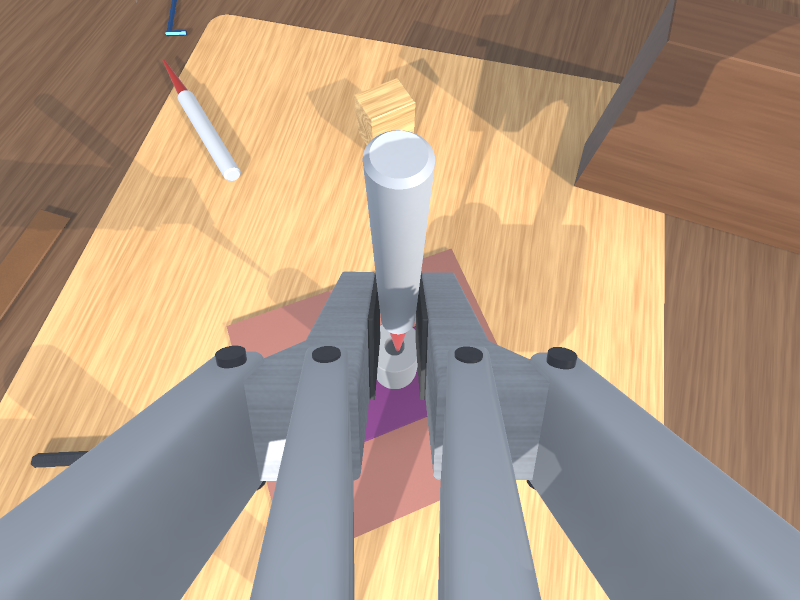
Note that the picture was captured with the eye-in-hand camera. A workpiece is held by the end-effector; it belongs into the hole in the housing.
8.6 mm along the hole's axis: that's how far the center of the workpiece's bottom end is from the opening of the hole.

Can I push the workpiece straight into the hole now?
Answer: No. Move the workpiece 1.3 mm left and 3.7 mm up in the image. Then guide it straight in.
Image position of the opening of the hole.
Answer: (394, 345)
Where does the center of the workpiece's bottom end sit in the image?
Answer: (397, 349)
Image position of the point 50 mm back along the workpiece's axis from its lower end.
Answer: (398, 303)
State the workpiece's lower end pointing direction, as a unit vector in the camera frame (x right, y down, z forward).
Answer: [-0.02, 0.35, 0.94]
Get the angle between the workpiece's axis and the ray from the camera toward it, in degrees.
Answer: 14.3 deg
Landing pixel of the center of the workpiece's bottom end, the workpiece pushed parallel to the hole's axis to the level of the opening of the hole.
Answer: (397, 354)
